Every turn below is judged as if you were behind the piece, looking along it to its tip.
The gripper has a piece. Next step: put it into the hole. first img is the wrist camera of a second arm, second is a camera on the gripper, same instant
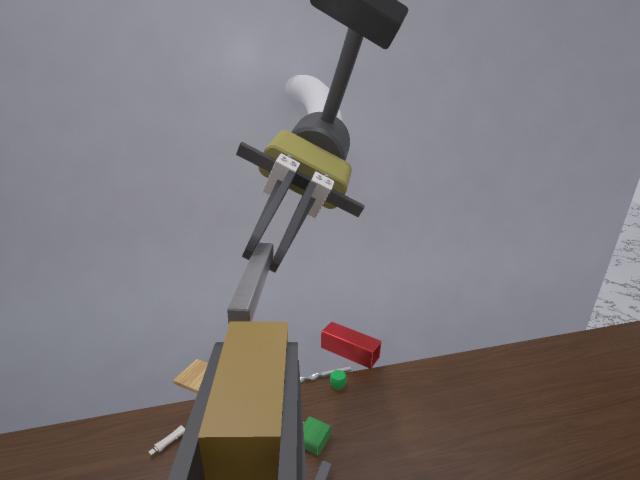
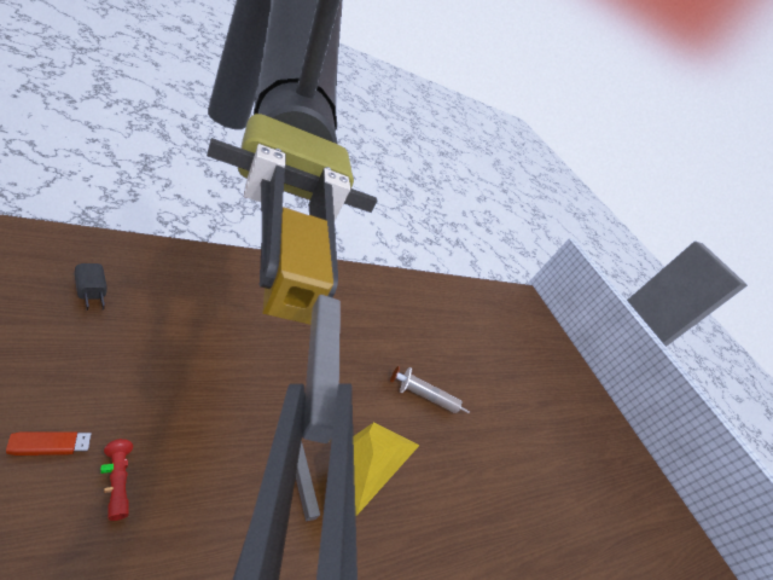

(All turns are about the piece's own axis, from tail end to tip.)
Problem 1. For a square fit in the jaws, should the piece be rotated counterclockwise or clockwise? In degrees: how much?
counterclockwise, 25°
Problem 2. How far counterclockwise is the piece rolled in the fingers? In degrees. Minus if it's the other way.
-25
